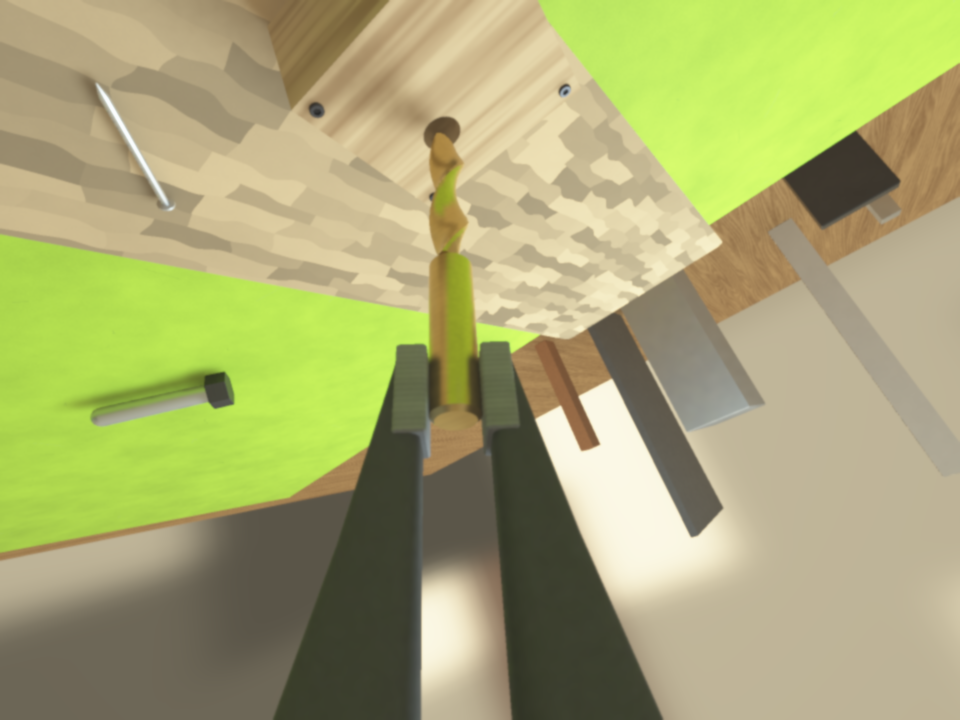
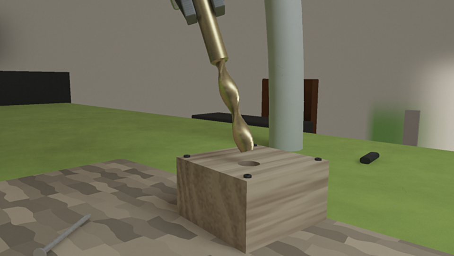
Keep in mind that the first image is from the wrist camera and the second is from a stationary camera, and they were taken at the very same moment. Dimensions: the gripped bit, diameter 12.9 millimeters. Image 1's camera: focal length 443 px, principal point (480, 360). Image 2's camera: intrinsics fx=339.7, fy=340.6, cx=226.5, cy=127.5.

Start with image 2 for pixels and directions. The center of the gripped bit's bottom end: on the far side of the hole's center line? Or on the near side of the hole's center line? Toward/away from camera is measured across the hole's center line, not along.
Far side
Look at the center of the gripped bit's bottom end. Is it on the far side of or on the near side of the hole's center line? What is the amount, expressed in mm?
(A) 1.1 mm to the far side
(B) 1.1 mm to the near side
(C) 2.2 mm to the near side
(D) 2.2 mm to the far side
A
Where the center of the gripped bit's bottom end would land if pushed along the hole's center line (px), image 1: (439, 131)
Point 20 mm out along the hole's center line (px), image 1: (458, 172)
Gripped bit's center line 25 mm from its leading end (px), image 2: (236, 115)
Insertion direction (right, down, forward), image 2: [-0.01, 0.99, 0.14]
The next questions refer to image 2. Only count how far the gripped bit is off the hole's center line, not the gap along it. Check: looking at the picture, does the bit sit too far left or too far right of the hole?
Too far left
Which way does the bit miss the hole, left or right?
left
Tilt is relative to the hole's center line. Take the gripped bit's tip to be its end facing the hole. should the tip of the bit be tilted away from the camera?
yes
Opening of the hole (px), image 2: (248, 163)
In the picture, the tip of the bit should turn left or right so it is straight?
left
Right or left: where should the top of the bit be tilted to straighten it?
right
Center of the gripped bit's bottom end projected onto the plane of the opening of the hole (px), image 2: (247, 163)
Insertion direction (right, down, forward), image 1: [-0.34, -0.88, 0.34]
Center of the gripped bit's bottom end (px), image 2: (247, 151)
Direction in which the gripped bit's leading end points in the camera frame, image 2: [0.29, 0.96, -0.05]
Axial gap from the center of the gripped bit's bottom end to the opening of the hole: 8.3 mm
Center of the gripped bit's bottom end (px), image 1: (446, 147)
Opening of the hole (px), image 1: (442, 134)
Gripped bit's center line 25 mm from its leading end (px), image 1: (447, 188)
